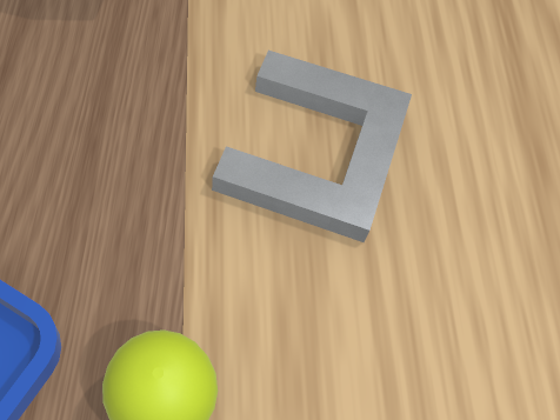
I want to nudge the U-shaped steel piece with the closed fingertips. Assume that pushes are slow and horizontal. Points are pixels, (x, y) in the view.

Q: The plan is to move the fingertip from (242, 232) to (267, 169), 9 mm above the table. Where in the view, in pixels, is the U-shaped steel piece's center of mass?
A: (326, 145)

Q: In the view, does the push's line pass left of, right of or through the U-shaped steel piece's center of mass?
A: Left of it

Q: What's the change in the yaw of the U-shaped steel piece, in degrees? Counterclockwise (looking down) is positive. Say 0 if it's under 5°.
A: -10
